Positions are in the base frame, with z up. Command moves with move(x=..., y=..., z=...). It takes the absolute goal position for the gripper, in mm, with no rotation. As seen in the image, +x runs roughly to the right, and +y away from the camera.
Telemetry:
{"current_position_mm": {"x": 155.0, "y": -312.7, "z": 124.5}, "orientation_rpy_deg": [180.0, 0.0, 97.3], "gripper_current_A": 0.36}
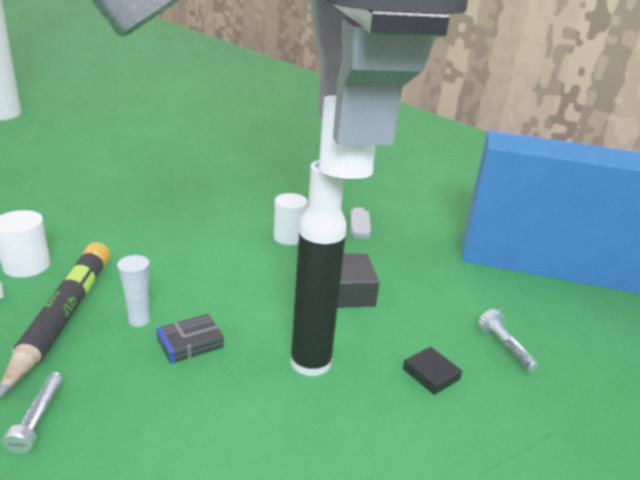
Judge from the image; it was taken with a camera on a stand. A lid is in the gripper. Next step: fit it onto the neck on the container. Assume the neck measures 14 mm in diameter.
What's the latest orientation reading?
[180.0, 0.0, 97.3]

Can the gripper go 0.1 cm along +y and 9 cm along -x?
move(x=65.0, y=-311.7, z=124.5)
